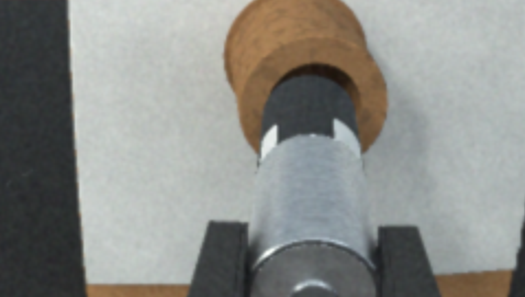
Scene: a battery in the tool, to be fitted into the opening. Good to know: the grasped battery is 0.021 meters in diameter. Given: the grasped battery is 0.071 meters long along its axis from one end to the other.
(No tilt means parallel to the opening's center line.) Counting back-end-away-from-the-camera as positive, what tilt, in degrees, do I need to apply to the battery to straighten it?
3 degrees
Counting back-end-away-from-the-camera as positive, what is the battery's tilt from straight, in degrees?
-3 degrees
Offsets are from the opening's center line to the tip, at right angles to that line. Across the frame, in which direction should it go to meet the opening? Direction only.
right
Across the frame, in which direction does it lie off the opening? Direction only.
left
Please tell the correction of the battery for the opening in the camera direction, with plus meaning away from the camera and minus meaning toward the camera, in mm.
+2 mm
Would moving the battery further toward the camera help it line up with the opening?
No
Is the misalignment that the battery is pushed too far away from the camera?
No
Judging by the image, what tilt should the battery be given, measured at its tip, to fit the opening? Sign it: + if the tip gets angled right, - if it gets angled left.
-7°
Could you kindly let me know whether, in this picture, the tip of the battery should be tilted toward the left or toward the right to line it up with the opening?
The tip should be tilted toward the left.
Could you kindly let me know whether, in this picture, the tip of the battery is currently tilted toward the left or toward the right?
The tip is tilted toward the right.
